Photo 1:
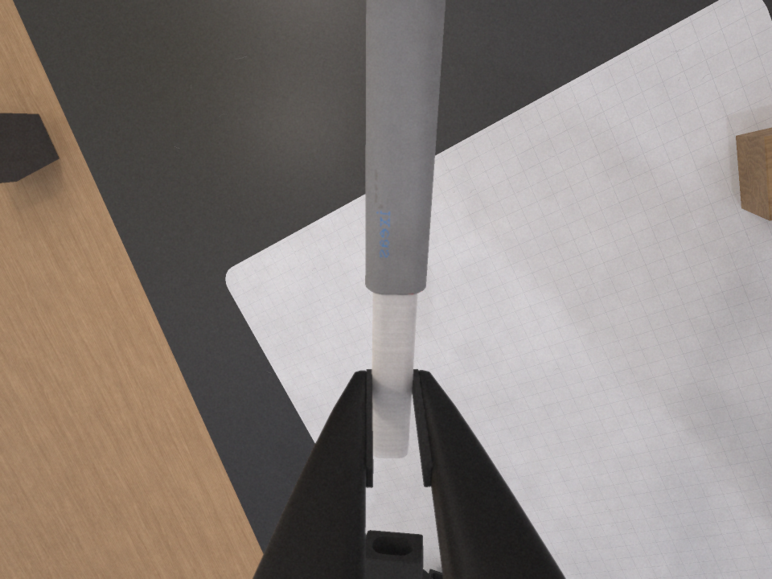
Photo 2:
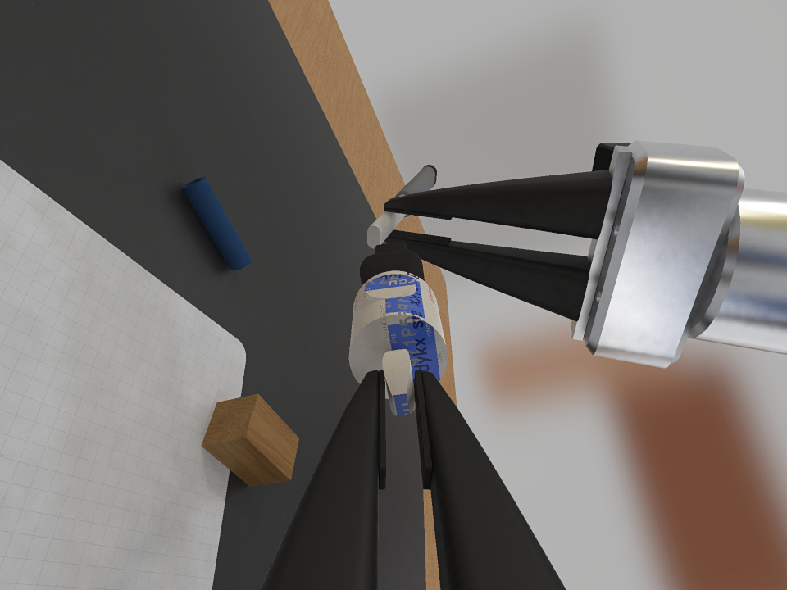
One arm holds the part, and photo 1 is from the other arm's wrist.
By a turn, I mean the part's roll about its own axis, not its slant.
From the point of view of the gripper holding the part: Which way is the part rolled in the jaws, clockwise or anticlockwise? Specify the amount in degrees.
Anticlockwise, 10.2°
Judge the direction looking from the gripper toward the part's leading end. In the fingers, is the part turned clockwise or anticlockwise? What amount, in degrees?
Anticlockwise, 10.2°
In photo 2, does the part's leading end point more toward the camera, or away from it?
Away
